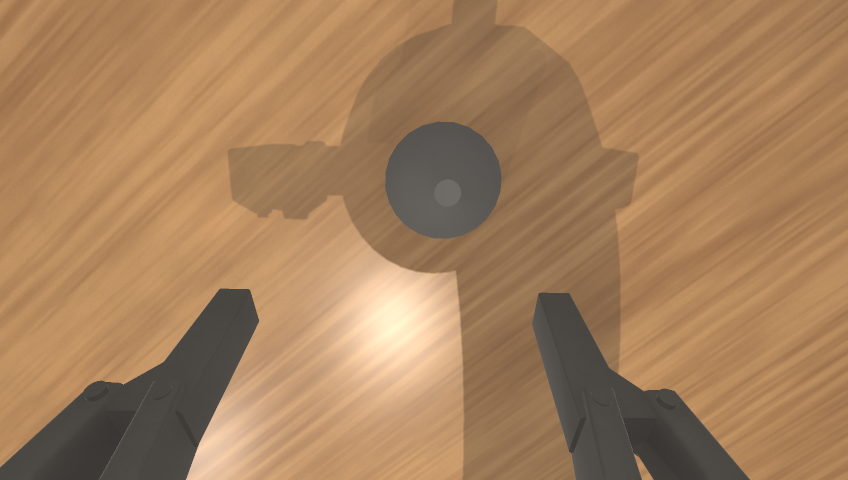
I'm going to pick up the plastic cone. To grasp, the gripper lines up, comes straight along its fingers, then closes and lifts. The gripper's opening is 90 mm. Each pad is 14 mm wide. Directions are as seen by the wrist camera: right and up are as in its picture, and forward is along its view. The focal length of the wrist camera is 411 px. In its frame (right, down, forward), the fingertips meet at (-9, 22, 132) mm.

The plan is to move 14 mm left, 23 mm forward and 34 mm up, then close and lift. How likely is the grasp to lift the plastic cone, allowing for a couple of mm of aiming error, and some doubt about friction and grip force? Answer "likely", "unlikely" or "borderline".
borderline
